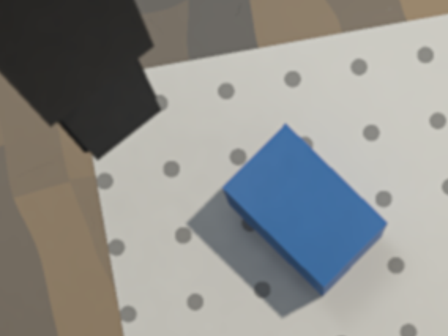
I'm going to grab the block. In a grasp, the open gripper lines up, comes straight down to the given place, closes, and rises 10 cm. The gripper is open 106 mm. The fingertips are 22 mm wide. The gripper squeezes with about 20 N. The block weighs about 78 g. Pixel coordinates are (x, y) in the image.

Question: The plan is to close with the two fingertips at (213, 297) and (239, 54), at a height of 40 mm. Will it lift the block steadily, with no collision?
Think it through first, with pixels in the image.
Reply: Way in: clear.
Between the pads: nothing. They close 6 mm short of it.
Answer: No.
